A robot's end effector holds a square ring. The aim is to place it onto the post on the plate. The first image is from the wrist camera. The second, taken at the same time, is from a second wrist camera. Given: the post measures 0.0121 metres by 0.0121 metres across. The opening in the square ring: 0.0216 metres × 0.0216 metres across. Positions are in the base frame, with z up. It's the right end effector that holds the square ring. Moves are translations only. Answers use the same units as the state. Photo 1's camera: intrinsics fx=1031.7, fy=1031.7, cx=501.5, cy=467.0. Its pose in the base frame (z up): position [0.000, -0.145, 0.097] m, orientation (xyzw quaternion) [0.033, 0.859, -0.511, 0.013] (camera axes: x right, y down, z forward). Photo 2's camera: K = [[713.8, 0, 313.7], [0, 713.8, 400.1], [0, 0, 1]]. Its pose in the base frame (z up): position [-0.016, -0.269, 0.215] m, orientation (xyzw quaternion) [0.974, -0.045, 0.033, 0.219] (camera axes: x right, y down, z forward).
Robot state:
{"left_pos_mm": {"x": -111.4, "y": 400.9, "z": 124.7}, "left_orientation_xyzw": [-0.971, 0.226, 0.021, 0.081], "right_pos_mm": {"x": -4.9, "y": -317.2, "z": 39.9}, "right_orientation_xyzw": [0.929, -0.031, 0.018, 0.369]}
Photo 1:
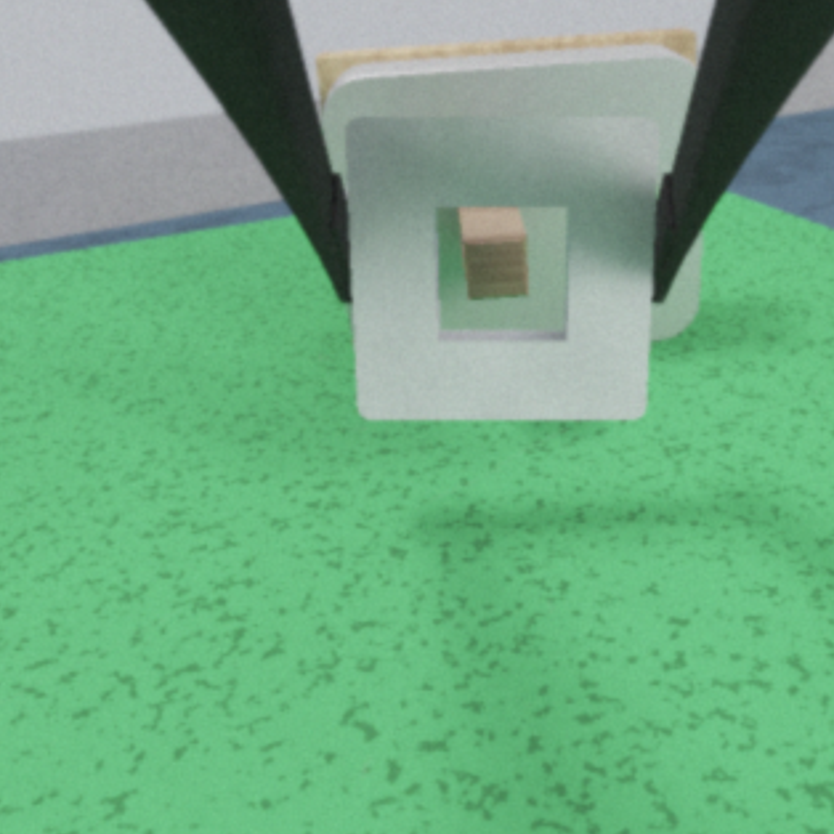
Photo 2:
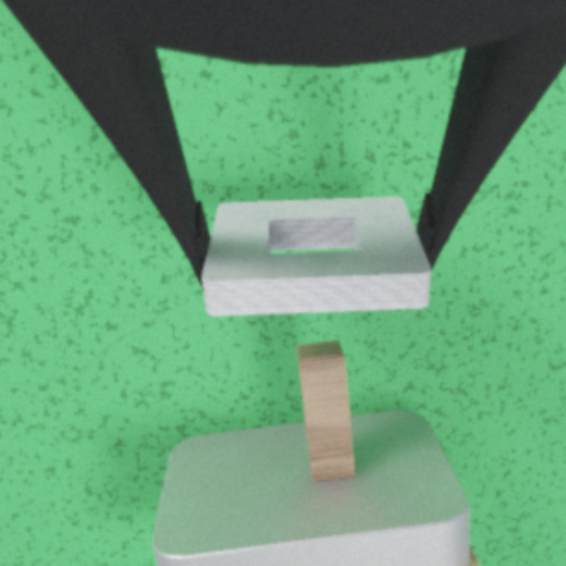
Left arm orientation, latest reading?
[-0.971, 0.226, 0.021, 0.081]
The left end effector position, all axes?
{"x": -111.4, "y": 400.9, "z": 124.7}
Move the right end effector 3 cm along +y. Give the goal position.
{"x": -4.9, "y": -287.2, "z": 39.9}
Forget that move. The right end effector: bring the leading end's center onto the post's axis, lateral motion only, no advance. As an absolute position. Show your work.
Now at {"x": -4.9, "y": -317.2, "z": 39.9}
Move by {"x": -0.4, "y": 0.0, "z": -8.1}
x: -4.9 - 0.4 = -5.3
y: -317.2 + 0.0 = -317.2
z: 39.9 - 8.1 = 31.8
Final answer: {"x": -5.3, "y": -317.2, "z": 31.8}
